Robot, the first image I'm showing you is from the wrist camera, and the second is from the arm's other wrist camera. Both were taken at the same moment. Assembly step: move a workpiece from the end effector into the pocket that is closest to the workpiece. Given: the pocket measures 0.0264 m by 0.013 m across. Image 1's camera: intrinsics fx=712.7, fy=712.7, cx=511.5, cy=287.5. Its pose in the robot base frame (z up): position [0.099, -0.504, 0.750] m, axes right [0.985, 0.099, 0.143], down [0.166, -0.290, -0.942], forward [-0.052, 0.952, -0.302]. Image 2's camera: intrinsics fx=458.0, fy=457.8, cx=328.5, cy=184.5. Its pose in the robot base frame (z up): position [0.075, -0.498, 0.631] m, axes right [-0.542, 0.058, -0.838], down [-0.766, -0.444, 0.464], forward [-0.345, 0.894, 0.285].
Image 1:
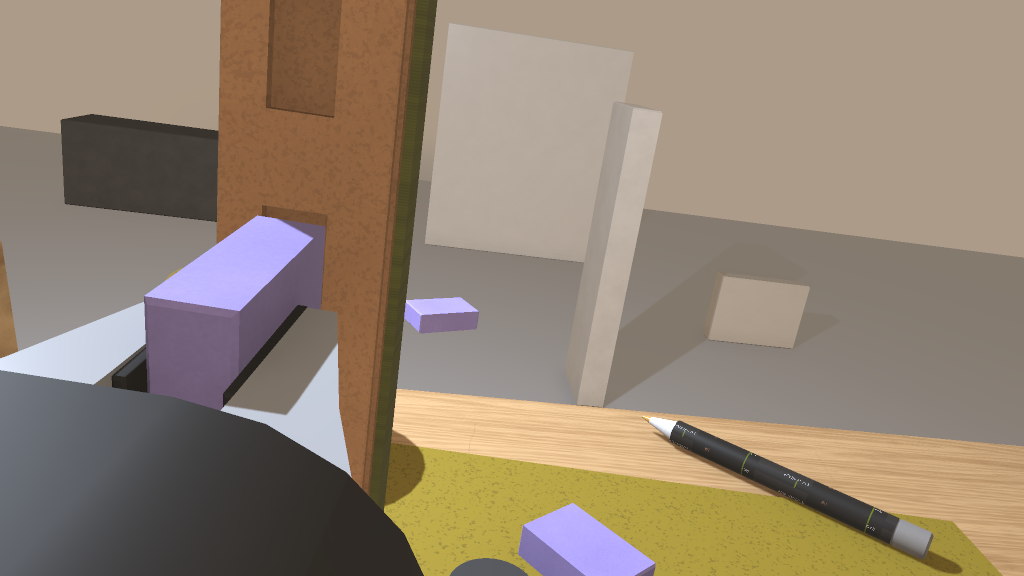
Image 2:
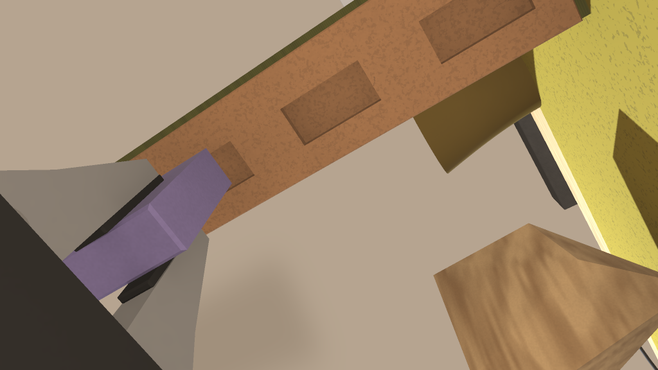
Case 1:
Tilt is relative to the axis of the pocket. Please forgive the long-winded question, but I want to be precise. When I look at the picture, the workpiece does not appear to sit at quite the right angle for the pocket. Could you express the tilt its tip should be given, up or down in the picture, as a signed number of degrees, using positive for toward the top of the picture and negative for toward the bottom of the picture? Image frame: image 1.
-3°
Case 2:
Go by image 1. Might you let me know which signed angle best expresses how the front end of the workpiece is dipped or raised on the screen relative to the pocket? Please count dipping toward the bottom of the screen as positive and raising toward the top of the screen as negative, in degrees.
-3°
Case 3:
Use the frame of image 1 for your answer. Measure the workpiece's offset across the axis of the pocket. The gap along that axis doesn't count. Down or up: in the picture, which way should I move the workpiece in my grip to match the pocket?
down
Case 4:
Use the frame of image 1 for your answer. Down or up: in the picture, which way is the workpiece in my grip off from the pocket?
up
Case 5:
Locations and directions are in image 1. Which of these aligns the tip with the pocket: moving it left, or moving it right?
Left
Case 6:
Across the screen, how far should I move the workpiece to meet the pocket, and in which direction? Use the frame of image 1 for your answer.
3.5 mm to the left
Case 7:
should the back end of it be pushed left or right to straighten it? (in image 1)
right
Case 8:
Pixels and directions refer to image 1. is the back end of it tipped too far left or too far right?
left
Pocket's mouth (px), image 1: (291, 273)
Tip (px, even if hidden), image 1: (290, 285)
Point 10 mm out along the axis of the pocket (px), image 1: (275, 288)
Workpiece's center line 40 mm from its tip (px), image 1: (191, 392)
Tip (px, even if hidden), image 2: (184, 186)
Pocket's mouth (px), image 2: (209, 178)
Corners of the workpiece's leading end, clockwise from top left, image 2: (141, 191), (206, 150), (228, 181), (164, 220)
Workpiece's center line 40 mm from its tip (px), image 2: (120, 255)
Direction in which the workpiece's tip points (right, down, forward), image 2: [0.04, -0.36, 0.93]
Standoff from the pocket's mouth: 11.9 mm
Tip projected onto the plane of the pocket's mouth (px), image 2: (199, 172)
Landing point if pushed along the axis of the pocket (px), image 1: (308, 268)
